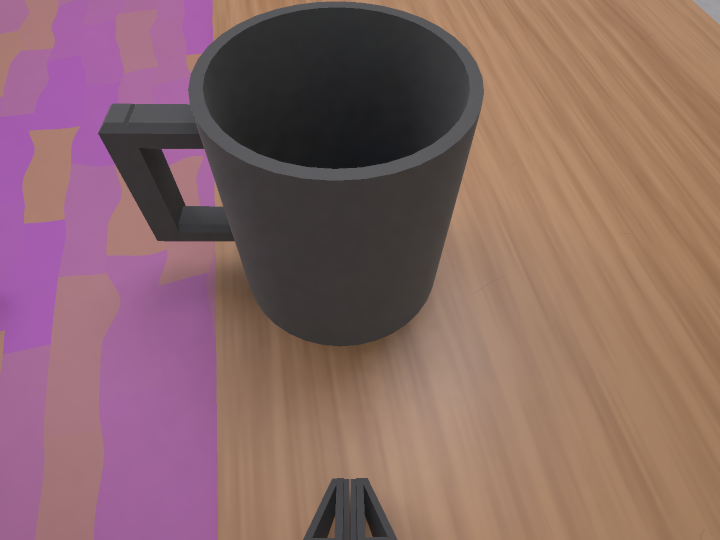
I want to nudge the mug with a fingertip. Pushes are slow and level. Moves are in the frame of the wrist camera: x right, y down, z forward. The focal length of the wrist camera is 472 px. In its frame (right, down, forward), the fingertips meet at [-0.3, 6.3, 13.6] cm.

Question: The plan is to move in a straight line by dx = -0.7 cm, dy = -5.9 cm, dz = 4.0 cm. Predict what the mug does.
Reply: It slides along with almost no turn.

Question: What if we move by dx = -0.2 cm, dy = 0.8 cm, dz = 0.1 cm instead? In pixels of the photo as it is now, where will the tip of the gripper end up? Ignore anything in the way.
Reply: [343, 515]

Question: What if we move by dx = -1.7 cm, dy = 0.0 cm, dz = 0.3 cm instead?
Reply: [290, 486]
